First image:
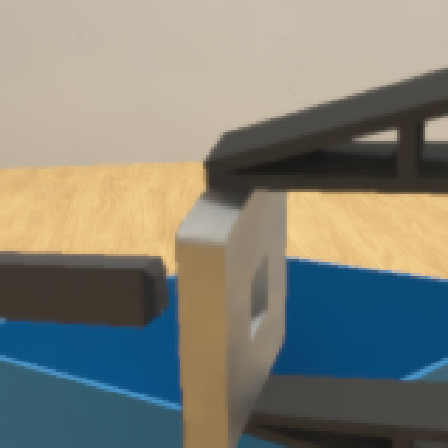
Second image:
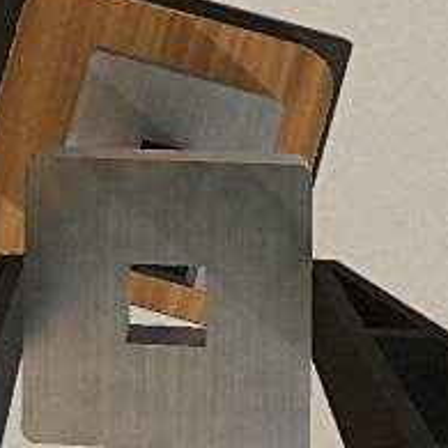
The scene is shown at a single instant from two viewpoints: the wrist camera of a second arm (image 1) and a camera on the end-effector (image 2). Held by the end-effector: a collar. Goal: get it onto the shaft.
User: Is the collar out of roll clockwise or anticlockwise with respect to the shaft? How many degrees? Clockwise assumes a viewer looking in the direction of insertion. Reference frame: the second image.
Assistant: anticlockwise, 15°
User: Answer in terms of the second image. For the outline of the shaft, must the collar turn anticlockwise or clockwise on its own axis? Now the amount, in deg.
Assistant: clockwise, 15°
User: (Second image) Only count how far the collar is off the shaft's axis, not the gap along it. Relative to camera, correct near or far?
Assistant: Near
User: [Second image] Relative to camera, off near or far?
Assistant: Far
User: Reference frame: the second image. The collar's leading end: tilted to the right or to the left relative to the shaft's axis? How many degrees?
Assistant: right, 4°
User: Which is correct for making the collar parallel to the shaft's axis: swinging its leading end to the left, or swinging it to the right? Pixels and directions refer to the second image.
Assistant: left
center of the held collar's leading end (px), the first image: (214, 290)
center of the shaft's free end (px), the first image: (162, 291)
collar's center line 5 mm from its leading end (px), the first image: (250, 294)
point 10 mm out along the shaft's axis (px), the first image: (232, 294)
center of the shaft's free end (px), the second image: (171, 252)
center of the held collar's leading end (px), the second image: (168, 287)
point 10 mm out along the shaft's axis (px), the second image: (174, 278)
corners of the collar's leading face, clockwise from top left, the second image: (33, 144), (308, 153), (305, 433), (30, 418)
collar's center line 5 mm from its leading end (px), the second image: (166, 301)
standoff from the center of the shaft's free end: 6.9 mm
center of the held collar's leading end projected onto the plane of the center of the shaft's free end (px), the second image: (166, 268)
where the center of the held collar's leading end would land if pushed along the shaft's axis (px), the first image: (167, 288)
